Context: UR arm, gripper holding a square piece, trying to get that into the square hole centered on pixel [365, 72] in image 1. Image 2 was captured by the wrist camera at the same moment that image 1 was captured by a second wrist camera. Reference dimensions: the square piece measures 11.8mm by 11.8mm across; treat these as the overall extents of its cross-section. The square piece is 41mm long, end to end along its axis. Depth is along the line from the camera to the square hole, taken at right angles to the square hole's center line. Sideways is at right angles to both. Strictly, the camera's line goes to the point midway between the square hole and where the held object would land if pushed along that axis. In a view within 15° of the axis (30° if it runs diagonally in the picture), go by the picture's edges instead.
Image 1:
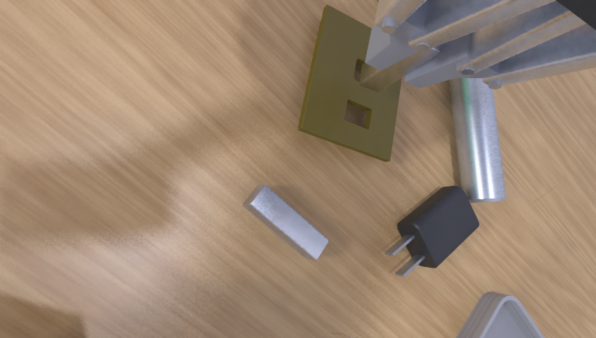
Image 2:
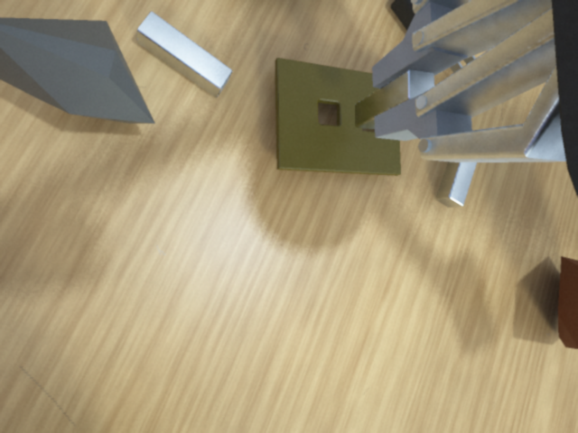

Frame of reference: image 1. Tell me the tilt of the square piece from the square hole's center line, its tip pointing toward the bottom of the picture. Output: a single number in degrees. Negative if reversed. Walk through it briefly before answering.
Tip at [370, 78]
10 mm back along its center line: [382, 69]
If it were straight, that would be at [383, 70]
The difference has a component of 1.4 px toward the top of the picture
At about 2.16 px/mm, that's 1.4 / 2.16 = 0.6 mm
Its back end leans asin(0.6 / 10) = 3° that way, so its tip points toward the bottom of the picture
Answer: 3

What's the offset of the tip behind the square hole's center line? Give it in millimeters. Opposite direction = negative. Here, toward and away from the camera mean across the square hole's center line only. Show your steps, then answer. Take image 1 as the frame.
Image 1: tip at [370, 78], square hole at [365, 72]
Image 2: tip at [365, 116], square hole at [329, 112]
Let g be the gap along the axis, d the offset away from image 1's camera, and s the offset downward in image 1
s ≈ 4.0 mm
In image 1 it looks 0.5 mm out along the axis: 0.68 g + 0.73 d - 0.01 s = 0.5
In image 2 it looks 11.7 mm across the axis (down is positive): -0.98 d - 0.17 s = 11.7
Solving: g = 14.4 mm, d = -12.6 mm
Answer: -12.6
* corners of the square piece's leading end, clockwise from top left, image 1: [361, 63], [381, 72], [378, 93], [358, 85]
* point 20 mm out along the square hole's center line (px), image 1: [390, 57]
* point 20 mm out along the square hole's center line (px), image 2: [349, 98]
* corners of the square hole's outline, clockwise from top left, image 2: [318, 99], [340, 102], [340, 125], [318, 123]
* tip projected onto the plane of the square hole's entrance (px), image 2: [350, 125]
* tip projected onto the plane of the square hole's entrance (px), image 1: [353, 88]

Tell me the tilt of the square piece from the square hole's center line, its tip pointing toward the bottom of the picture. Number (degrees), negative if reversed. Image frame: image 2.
-1
